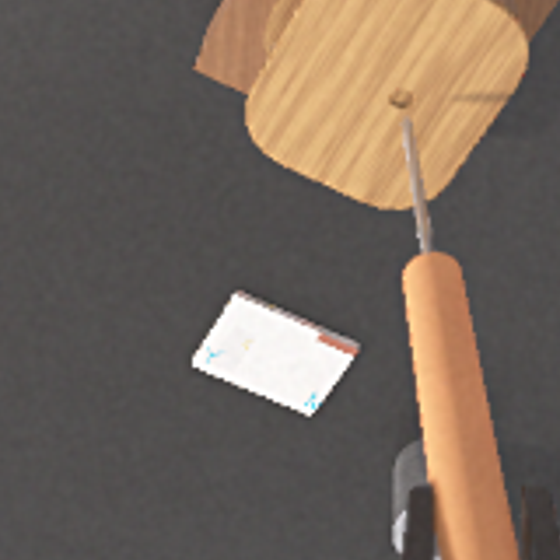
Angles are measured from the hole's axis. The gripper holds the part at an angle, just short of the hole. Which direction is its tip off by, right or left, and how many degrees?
Left, 5 degrees
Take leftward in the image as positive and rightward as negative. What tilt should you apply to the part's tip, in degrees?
-5°
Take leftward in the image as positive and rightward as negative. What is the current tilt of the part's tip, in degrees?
5°
